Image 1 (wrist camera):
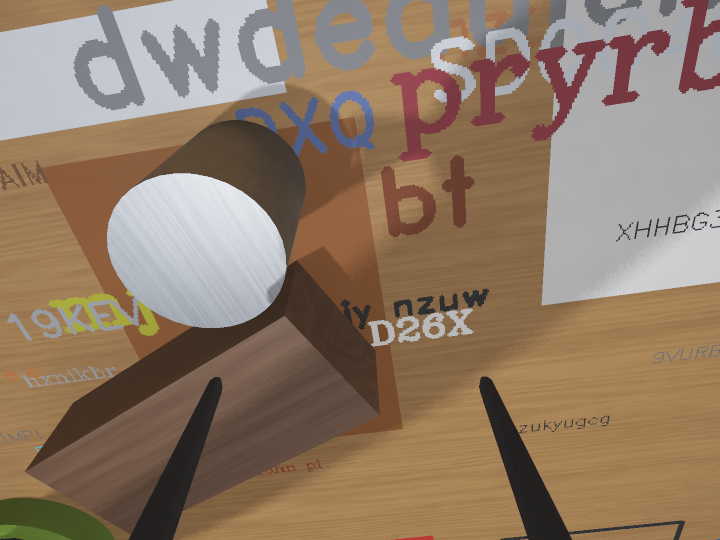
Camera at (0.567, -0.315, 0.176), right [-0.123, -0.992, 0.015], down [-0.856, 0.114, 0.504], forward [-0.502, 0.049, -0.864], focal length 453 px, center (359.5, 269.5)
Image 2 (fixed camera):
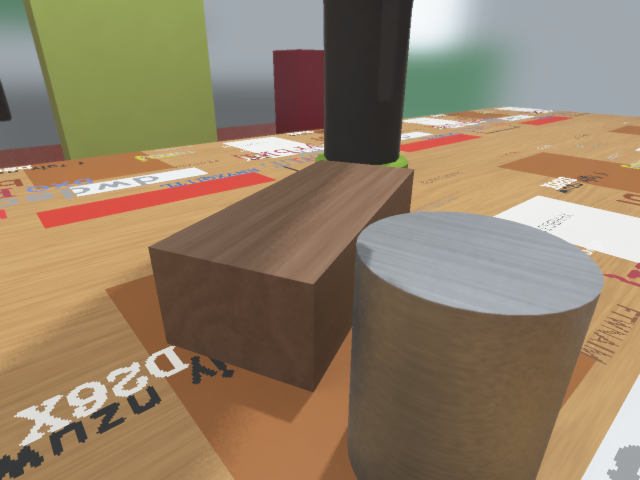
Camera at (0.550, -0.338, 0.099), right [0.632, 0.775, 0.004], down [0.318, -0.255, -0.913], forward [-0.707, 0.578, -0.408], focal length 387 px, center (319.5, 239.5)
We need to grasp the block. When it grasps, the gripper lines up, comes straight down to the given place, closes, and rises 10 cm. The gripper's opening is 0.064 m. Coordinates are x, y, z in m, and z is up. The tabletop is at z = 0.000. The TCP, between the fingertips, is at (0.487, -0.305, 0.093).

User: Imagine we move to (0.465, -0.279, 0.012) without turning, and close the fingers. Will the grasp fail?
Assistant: Yes.

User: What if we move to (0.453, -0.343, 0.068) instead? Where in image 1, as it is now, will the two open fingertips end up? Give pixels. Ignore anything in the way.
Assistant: (384, 393) and (577, 392)

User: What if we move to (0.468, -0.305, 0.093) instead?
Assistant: (241, 434) and (479, 433)

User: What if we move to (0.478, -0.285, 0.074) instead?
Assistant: (179, 367) and (396, 366)

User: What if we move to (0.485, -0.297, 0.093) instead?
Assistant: (195, 392) and (450, 391)

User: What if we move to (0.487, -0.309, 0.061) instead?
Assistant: (262, 307) and (470, 307)

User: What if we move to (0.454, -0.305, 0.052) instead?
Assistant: (275, 369) and (451, 369)

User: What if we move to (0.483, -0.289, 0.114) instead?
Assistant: (131, 473) and (432, 471)
